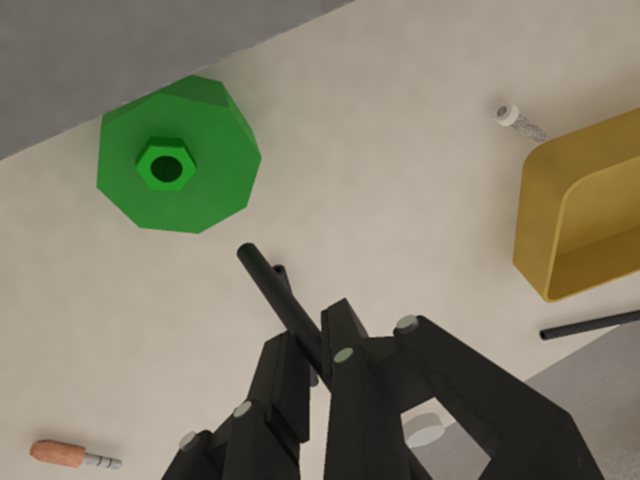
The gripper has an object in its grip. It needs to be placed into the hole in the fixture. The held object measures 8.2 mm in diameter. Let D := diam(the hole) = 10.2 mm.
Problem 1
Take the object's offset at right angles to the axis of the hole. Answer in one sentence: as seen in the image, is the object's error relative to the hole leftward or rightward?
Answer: Its error is rightward.
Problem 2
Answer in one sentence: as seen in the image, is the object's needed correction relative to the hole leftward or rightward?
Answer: Its needed correction is leftward.
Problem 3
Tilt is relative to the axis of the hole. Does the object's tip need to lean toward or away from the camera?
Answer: It needs to lean toward the camera.
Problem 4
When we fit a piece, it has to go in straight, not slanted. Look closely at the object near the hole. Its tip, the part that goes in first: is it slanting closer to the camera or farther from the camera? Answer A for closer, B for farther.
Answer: B
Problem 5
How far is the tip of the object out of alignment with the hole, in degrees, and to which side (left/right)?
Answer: 14 degrees, left
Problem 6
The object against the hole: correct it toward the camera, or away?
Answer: toward the camera
